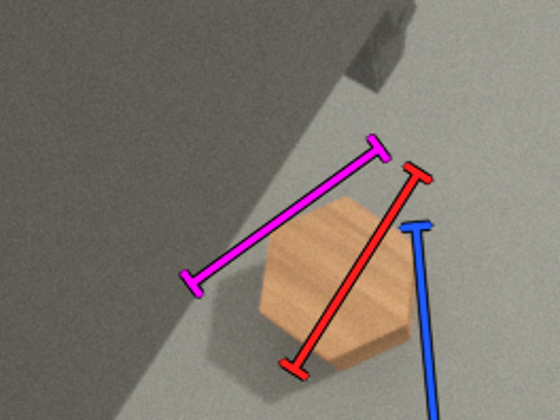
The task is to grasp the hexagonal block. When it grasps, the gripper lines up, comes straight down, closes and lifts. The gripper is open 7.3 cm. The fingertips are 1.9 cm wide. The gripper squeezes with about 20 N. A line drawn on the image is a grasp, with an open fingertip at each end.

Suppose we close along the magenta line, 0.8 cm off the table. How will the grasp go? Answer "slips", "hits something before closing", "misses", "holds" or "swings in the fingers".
slips
